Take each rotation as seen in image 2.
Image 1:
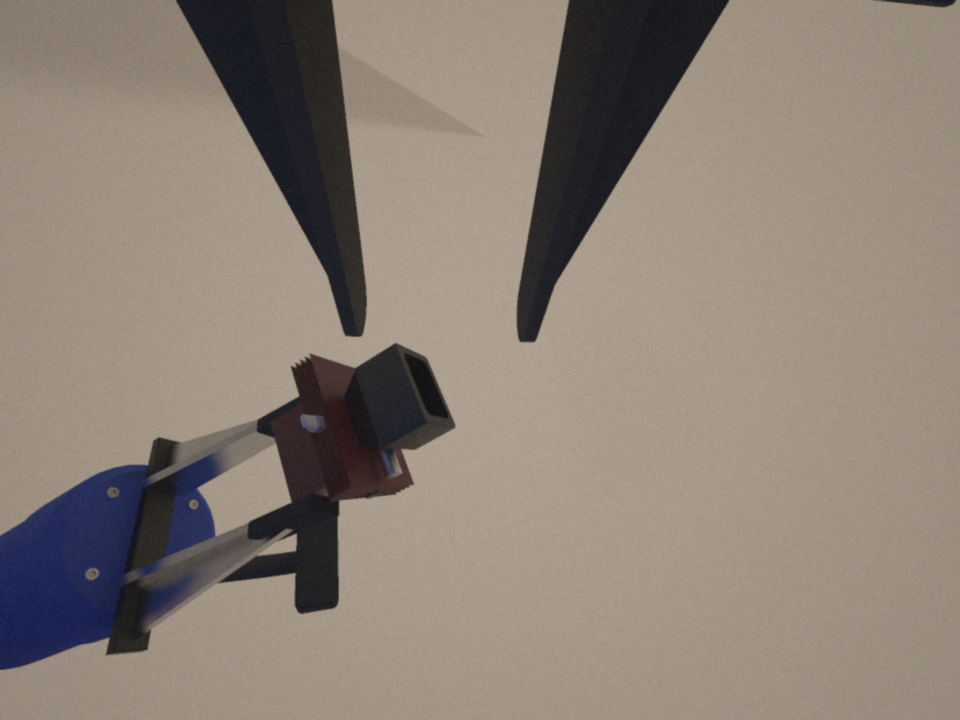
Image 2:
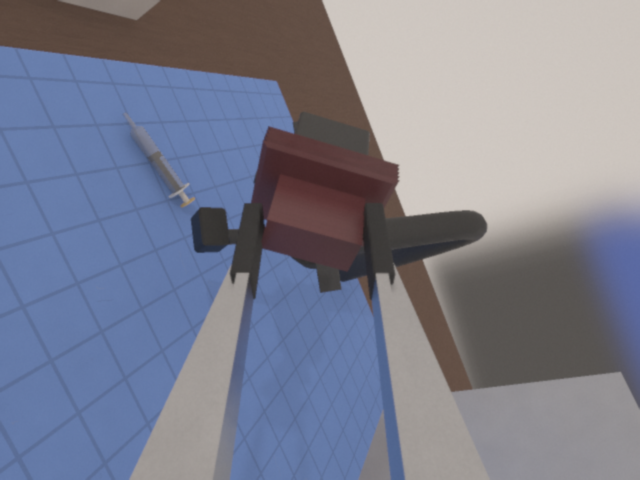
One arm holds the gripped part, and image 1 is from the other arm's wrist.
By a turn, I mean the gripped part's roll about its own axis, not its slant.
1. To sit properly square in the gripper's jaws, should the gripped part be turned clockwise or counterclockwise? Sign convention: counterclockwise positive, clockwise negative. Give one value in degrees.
15

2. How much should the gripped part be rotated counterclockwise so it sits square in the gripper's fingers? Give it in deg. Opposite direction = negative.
15

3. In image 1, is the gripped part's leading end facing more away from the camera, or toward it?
Toward
